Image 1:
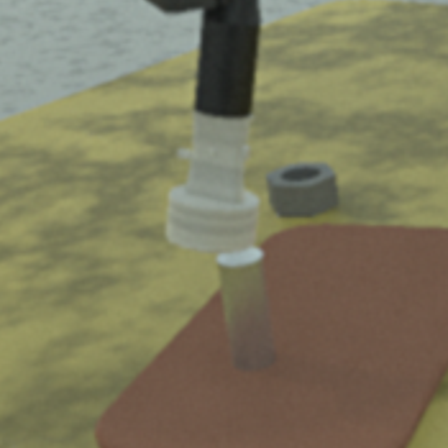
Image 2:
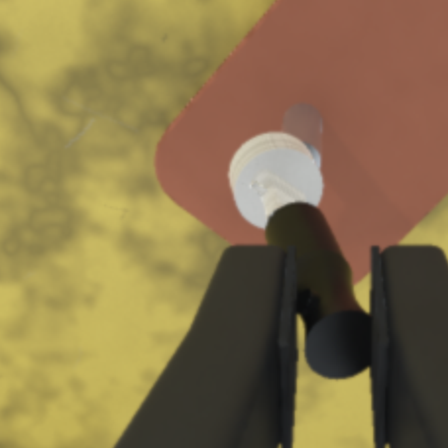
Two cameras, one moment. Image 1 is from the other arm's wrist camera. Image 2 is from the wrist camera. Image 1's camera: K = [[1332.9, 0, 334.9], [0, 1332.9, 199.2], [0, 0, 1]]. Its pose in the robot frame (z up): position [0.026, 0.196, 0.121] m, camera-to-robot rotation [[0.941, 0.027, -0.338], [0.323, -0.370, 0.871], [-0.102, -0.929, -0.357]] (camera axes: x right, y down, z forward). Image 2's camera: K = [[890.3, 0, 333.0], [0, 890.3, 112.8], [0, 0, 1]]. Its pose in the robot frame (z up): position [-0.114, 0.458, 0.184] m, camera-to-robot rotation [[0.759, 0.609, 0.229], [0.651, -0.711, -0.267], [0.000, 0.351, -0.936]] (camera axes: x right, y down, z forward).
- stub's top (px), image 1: (239, 256)
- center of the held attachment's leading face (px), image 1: (210, 239)
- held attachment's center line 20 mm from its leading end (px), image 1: (220, 132)
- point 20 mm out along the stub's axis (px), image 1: (225, 154)
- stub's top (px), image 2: (298, 161)
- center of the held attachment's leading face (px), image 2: (271, 171)
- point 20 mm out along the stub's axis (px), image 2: (294, 208)
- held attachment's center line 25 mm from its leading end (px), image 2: (297, 233)
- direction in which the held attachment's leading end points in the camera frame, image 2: [-0.23, -0.34, 0.91]
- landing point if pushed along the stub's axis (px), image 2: (273, 161)
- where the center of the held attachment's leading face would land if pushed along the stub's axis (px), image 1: (214, 262)

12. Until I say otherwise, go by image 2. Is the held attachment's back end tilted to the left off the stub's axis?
no

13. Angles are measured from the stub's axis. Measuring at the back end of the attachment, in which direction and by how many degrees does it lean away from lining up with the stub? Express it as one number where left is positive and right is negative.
-13°

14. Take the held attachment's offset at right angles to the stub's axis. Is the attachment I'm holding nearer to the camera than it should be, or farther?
It's farther than it should be.

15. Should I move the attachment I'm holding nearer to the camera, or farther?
I should move it nearer.

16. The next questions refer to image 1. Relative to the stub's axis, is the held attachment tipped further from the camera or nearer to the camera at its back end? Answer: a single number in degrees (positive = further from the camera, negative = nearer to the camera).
3

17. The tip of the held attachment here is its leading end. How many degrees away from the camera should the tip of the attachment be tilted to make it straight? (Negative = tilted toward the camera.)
3°

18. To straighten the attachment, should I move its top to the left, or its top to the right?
Top to the left

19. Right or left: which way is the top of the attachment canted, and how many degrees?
Right, 13 degrees
